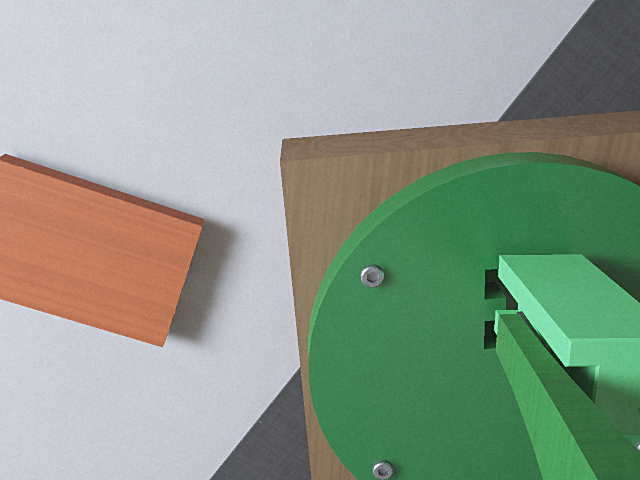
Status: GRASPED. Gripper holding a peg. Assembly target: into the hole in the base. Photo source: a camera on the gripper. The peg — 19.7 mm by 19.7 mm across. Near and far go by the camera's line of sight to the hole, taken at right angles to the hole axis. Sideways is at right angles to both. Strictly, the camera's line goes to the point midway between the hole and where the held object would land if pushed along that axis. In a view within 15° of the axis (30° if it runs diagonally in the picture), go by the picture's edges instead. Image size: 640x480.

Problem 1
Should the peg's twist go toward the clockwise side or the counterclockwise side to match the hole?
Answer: counterclockwise
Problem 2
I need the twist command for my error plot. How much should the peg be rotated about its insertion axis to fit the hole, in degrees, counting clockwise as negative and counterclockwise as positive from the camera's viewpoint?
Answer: 4°
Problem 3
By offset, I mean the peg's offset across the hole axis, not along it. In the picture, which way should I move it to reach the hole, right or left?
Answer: left
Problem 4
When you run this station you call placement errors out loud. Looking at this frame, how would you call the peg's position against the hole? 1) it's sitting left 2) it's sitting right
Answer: 2
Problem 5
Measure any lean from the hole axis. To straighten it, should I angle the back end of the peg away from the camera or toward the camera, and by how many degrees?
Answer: Away from the camera, 4 degrees
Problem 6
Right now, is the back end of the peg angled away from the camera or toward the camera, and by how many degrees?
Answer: Toward the camera, 4 degrees
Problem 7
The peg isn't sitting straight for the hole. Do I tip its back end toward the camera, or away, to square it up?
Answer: Away
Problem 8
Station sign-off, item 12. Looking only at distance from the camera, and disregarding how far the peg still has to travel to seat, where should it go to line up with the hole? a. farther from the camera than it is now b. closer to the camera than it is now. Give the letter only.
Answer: a
